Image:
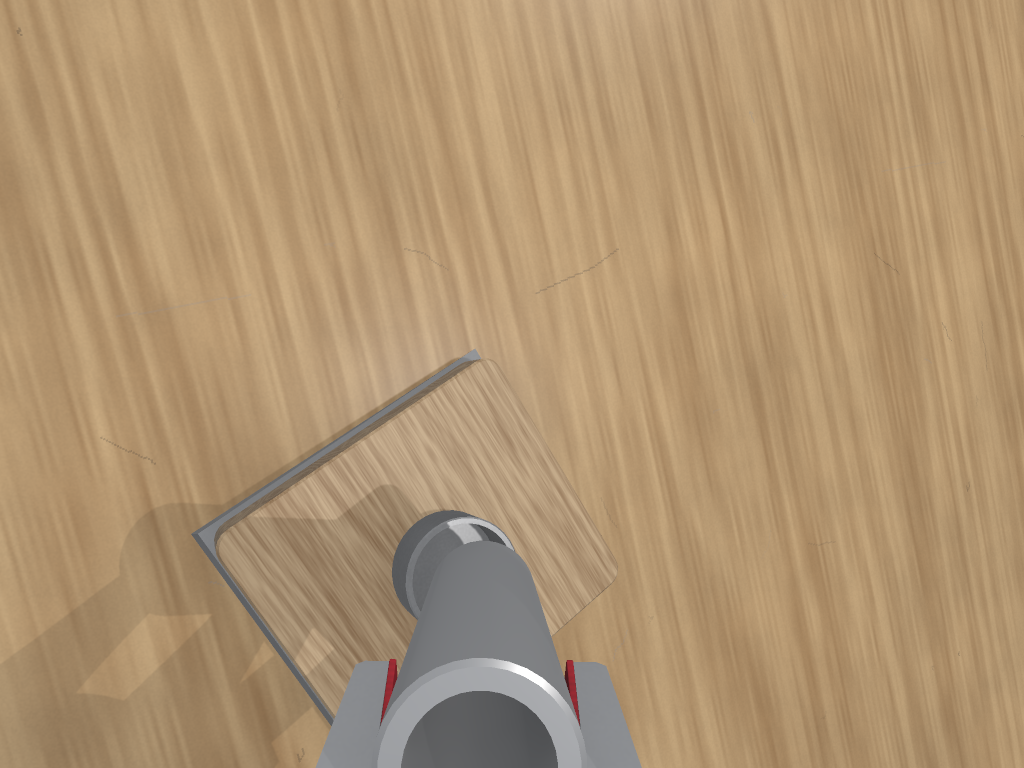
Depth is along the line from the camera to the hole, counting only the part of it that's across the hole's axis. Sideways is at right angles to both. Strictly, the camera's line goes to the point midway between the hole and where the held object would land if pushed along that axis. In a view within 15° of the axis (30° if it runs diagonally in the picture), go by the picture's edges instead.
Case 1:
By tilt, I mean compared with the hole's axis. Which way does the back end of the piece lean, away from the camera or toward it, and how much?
Toward the camera, 19 degrees.
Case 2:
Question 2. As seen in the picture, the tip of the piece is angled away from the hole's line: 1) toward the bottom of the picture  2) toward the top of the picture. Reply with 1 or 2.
2
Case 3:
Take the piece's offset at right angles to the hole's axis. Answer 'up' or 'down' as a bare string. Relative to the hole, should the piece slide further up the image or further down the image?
up
